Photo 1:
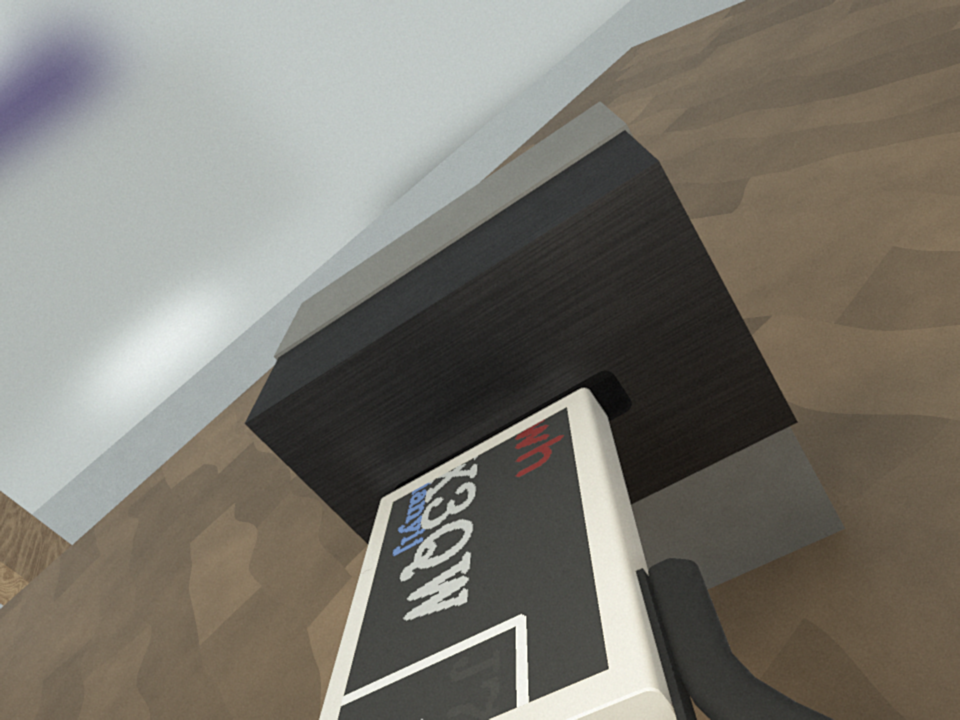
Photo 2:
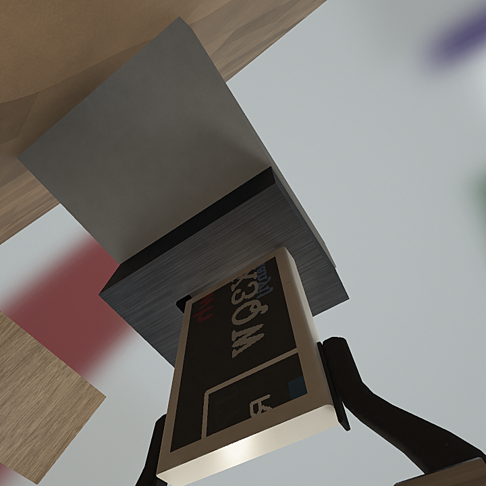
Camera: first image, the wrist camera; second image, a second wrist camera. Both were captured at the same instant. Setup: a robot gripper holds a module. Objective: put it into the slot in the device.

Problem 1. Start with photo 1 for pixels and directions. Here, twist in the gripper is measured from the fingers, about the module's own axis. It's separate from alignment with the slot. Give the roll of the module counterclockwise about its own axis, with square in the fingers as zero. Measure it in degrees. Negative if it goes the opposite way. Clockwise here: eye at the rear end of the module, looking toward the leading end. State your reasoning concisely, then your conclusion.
Across its leading end, its midline runs from [391, 514] to [598, 403]
Square in the fingers, that would run from [391, 514] to [598, 403]
So it's rolled about 0°
Answer: 0
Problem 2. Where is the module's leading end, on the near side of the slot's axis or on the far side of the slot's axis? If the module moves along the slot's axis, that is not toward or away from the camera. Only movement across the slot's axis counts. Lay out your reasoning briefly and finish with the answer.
Photo 1: leading end at [489, 461], slot at [509, 449]
Photo 2: leading end at [238, 282], slot at [229, 284]
Let g be the gap along the axis, d the offset away from photo 1's camera, and s the offset to the right in photo 1
s ≈ -5.1 mm
In photo 1 it looks 2.7 mm out along the axis: 0.6 g + 0.8 d + 0.02 s = 2.7
In photo 2 it looks -1.7 mm out along the axis: 0.56 g - 0.82 d + 0.14 s = -1.7
Solving: g = 1.6 mm, d = 2.3 mm
Answer: Far side
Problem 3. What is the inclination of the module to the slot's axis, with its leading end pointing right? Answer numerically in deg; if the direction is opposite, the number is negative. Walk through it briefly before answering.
Leading end at [489, 461]
50 mm back along its center line: [483, 612]
If it were straight, that would be at [497, 625]
The difference has a component of 13.3 px left
At about 5.37 px/mm, that's 13.3 / 5.37 = 2.5 mm
Its rear end leans asin(2.5 / 50) = 3° that way, so its leading end points right
Answer: 3
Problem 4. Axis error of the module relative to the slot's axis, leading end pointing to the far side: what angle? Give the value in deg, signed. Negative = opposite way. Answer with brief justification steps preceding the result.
Leading end at [489, 461]
50 mm back along its center line: [483, 612]
If it were straight, that would be at [497, 625]
The difference has a component of 13.2 px to the near side
At about 3.71 px/mm, that's 13.2 / 3.71 = 3.6 mm
Its rear end leans asin(3.6 / 50) = 4° that way, so its leading end points to the far side
Answer: 4
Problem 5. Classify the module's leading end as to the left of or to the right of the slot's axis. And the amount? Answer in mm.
Left, 5.1 mm
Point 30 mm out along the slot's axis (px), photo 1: [516, 533]
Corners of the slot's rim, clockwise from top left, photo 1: [390, 488], [609, 366], [636, 407], [421, 521]
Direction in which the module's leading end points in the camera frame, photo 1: [0.04, -0.42, 0.91]
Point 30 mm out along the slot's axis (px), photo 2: [225, 322]
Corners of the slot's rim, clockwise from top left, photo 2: [173, 302], [274, 245], [288, 265], [189, 319]
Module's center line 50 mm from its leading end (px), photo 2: [241, 360]
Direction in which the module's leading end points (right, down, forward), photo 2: [-0.04, -0.50, 0.86]
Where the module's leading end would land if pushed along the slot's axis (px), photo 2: [238, 280]
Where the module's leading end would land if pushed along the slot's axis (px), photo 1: [489, 457]
